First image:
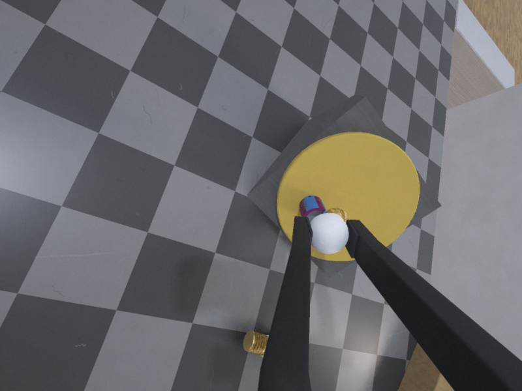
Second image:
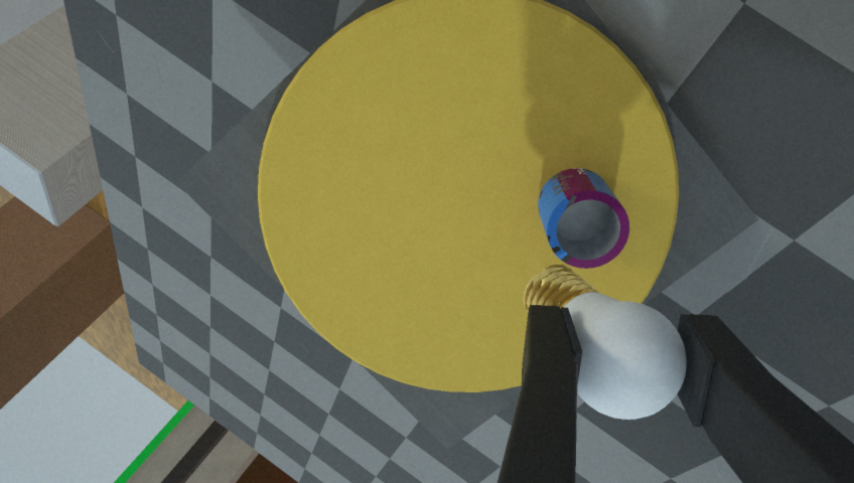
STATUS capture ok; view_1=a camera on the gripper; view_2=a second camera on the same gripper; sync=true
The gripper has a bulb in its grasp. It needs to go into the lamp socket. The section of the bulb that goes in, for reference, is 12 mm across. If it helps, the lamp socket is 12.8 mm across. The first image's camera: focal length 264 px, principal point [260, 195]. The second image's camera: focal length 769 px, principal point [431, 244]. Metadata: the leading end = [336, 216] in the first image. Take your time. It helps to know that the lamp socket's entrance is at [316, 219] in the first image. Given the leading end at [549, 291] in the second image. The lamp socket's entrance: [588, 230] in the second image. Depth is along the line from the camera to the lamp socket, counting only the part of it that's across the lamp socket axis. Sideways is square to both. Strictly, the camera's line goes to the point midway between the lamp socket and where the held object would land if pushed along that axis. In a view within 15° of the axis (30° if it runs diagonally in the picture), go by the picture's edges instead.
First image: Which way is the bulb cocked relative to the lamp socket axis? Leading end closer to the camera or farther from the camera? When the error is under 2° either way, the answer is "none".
farther
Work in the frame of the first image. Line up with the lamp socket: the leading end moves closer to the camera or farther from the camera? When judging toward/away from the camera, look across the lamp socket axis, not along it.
farther
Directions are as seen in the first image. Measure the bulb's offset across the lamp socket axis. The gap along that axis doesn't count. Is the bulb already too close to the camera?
Yes
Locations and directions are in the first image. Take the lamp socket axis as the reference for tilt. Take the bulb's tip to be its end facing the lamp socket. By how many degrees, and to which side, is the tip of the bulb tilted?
19° to the right
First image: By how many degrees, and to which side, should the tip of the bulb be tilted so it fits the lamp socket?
19° to the left
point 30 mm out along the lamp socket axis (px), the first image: [326, 248]
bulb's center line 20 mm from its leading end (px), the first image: [329, 229]
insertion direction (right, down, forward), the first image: [0.01, -0.40, 0.92]
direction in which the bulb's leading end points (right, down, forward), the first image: [0.42, -0.26, 0.87]
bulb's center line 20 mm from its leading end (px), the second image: [609, 345]
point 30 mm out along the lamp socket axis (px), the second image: [617, 287]
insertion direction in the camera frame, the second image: [0.03, -0.33, 0.94]
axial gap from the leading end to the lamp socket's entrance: 12 mm
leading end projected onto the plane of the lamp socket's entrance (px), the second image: [542, 269]
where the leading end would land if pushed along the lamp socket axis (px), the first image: [331, 207]
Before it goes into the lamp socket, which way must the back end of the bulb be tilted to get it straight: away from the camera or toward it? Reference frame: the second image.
The back end must be tilted 16° toward the camera.
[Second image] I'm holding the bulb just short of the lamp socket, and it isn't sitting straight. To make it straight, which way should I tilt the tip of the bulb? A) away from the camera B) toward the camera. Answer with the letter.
A
